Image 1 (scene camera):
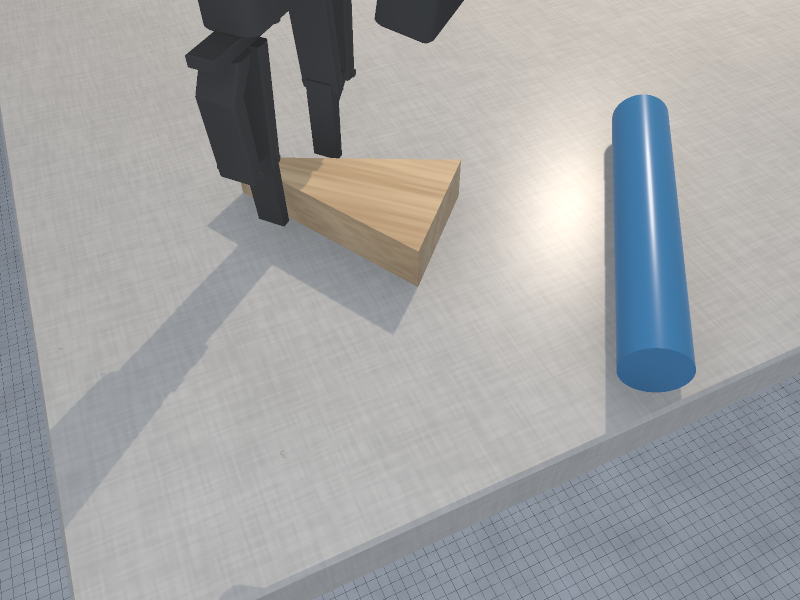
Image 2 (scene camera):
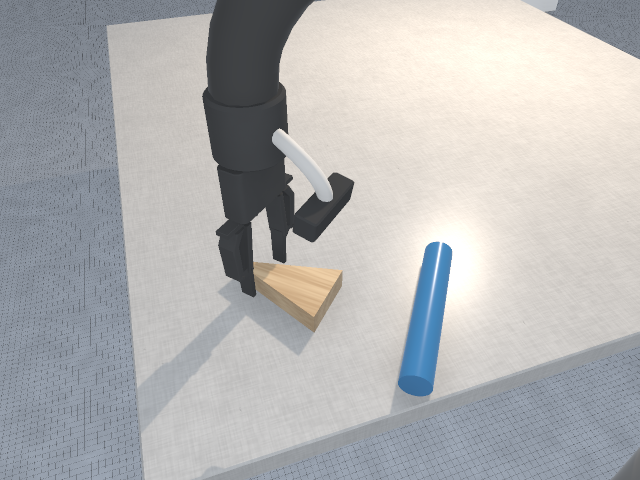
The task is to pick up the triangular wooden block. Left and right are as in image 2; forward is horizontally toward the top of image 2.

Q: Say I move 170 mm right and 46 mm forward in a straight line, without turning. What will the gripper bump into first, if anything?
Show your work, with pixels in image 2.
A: Path of the gripper's tip: [265, 276] to [409, 247]
Height above the table: 14 mm to 14 mm
After 15 mm, a finger hits the triangular wooden block at [268, 284].
Answer: The triangular wooden block
